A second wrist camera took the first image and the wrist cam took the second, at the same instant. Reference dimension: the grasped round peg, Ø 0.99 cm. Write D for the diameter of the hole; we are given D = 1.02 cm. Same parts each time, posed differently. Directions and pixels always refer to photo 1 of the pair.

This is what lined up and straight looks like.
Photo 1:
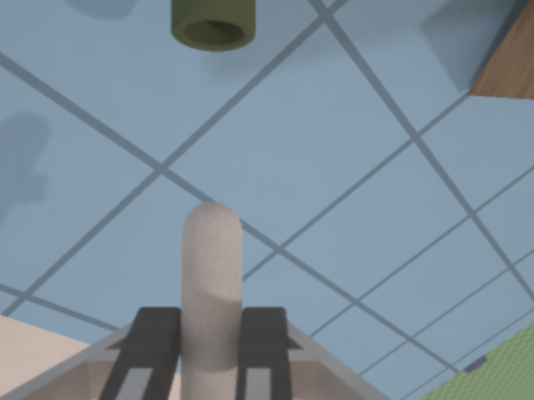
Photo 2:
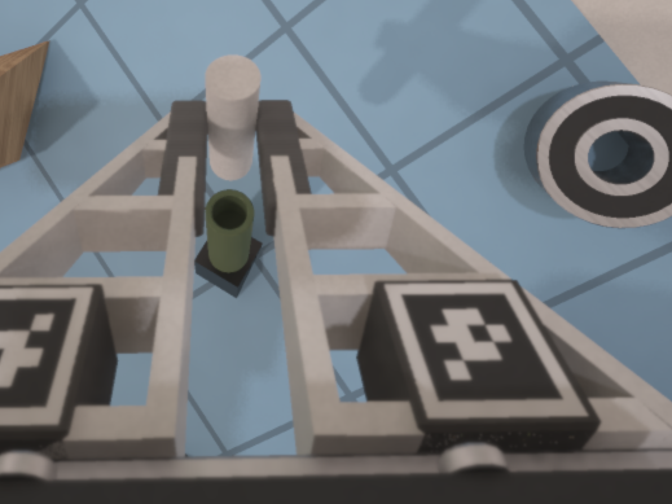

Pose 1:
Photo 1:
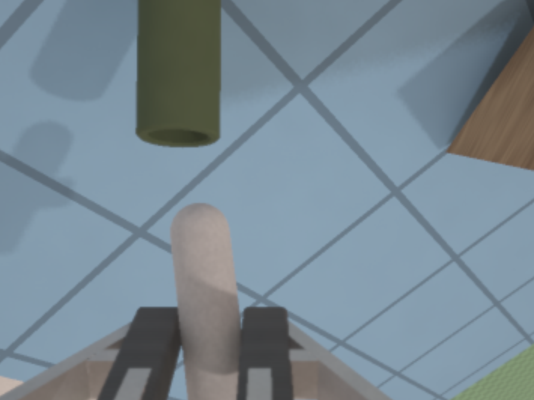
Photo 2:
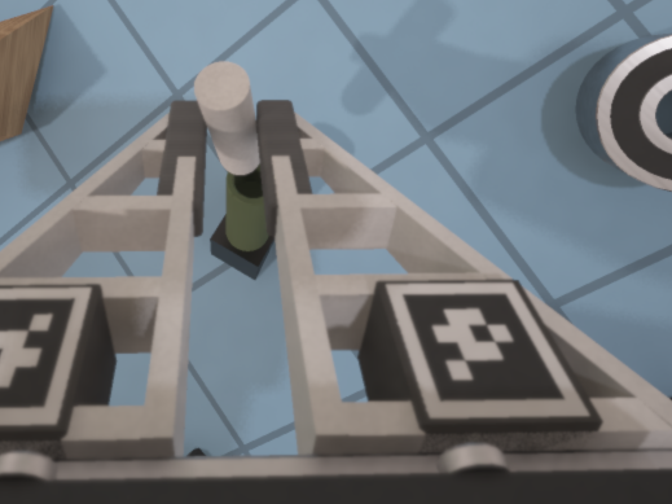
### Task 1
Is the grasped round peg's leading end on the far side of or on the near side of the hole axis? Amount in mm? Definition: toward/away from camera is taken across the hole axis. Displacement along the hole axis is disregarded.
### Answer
Near side, 0.8 mm
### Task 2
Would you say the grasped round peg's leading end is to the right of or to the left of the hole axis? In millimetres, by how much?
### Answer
Right, 3.1 mm
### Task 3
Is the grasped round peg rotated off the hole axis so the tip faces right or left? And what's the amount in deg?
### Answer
Left, 6.7°
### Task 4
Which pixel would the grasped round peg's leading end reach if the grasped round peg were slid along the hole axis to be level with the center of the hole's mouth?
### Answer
(197, 137)
